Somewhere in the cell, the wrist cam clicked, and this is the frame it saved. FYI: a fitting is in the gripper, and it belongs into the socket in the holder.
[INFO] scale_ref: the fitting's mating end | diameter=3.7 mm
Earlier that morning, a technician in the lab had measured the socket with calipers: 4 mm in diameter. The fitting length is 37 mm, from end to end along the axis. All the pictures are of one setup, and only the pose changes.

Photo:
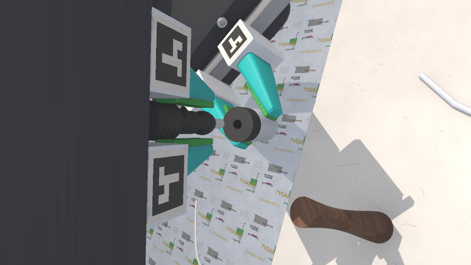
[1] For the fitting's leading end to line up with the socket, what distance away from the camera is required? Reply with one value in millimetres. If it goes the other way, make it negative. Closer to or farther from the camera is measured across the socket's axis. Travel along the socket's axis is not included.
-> 0.0
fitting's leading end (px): [220, 123]
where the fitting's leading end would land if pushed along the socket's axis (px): [237, 124]
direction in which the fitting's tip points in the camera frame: [0.52, 0.00, 0.85]

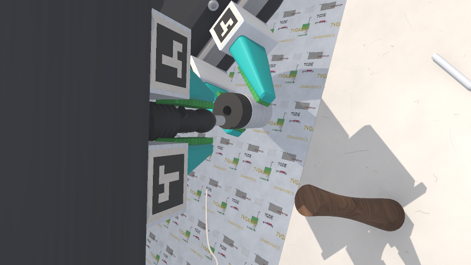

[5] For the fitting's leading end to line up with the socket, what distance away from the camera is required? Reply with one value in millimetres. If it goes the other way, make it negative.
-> 1.6
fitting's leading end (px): [221, 120]
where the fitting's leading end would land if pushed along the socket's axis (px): [230, 120]
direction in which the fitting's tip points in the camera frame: [0.56, -0.04, 0.83]

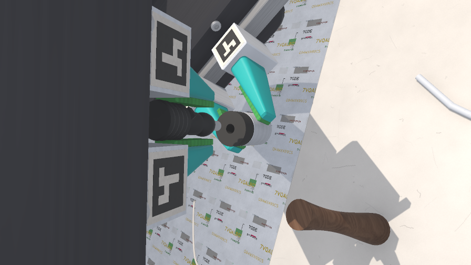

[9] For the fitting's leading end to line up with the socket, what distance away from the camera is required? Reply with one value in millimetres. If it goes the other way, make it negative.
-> 0.9
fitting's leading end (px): [217, 125]
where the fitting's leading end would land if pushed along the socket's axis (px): [232, 126]
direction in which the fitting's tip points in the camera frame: [0.40, 0.03, 0.92]

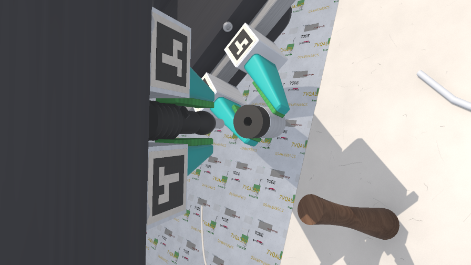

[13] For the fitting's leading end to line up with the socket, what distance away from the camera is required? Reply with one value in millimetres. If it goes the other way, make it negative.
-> -0.1
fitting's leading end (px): [220, 123]
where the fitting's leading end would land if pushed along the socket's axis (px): [247, 124]
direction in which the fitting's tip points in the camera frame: [0.52, 0.00, 0.85]

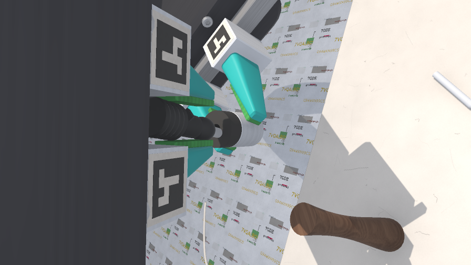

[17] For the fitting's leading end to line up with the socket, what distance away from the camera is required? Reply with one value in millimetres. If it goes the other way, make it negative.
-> 2.2
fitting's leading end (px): [218, 132]
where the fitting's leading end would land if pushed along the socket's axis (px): [220, 132]
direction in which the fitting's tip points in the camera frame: [0.45, 0.12, 0.89]

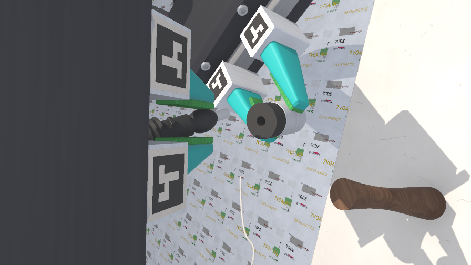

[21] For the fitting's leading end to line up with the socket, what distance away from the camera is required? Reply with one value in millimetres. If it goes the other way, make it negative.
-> -3.9
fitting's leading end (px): [227, 112]
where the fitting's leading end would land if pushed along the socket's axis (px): [251, 110]
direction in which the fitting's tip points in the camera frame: [0.77, -0.28, 0.58]

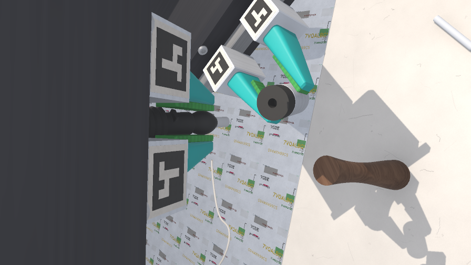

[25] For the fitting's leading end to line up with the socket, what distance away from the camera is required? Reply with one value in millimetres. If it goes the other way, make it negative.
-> -9.1
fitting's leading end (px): [226, 121]
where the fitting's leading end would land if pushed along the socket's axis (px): [254, 114]
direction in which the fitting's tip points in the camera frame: [0.74, -0.05, 0.67]

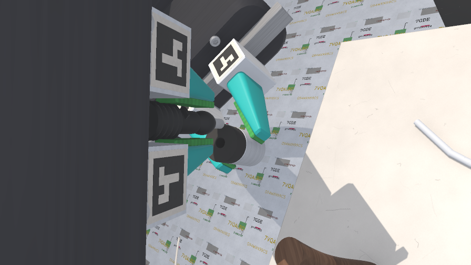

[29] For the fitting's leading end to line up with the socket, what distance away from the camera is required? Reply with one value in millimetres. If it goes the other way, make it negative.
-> -1.9
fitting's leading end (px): [220, 123]
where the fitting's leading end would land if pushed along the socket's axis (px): [221, 123]
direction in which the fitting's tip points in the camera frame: [0.52, 0.00, 0.85]
